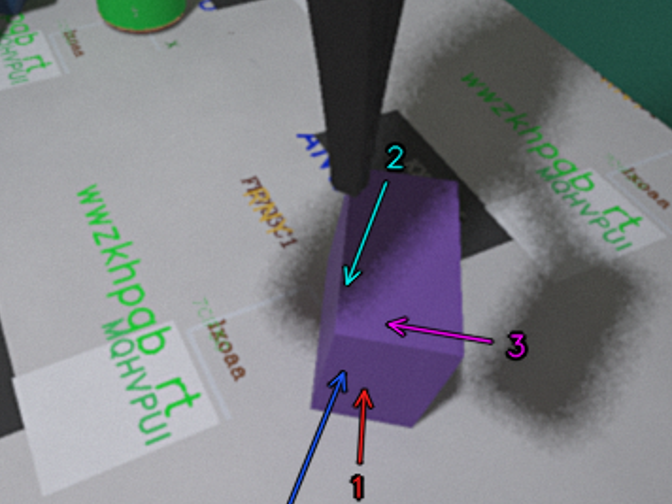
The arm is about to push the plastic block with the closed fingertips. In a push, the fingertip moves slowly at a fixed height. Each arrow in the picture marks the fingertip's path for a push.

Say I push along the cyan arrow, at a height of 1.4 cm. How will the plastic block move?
It slides, and turns counterclockwise by about 20° (seen from above).
